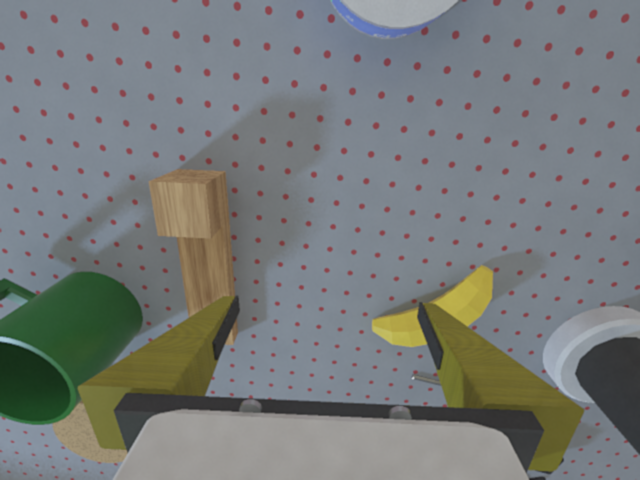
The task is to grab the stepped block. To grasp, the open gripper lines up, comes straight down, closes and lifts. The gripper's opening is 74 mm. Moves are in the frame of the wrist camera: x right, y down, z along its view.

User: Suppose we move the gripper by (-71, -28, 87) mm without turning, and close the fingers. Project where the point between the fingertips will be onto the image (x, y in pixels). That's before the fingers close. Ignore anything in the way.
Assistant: (221, 238)

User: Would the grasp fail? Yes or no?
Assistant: Yes

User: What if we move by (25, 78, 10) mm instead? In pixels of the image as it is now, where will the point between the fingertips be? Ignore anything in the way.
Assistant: (384, 476)

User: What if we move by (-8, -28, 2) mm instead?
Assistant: (308, 238)

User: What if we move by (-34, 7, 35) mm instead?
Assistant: (261, 306)

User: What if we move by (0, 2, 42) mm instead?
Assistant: (326, 293)
